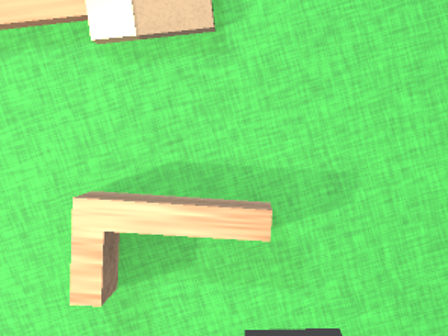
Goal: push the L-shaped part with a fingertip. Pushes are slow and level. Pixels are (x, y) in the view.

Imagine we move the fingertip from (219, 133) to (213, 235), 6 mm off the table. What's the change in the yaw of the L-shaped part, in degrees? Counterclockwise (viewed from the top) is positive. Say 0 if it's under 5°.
-25
